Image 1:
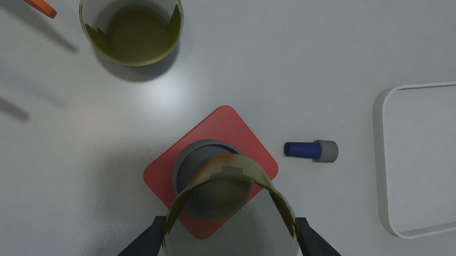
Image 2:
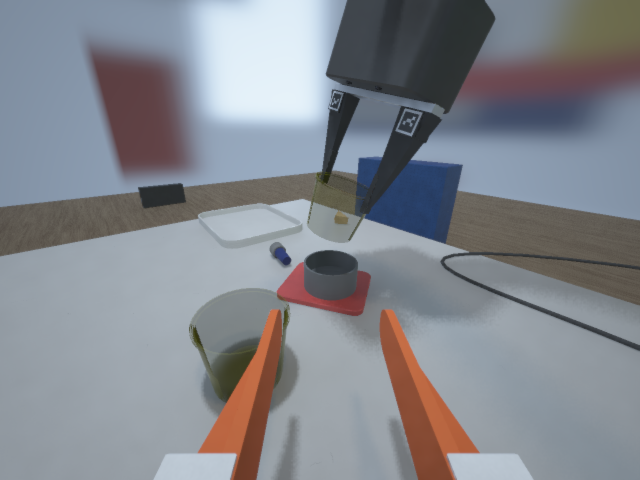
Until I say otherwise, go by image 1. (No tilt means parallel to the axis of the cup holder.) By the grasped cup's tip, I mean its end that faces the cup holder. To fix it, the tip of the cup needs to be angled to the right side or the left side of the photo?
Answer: It needs to be angled to the left side.

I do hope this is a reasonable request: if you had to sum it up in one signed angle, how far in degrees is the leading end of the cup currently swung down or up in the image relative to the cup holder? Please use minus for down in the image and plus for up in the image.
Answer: +12°

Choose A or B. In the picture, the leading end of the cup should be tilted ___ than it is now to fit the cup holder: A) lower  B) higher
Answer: A

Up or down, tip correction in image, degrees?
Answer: Down 12°

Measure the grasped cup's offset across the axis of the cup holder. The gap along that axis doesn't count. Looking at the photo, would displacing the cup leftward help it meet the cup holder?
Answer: Yes
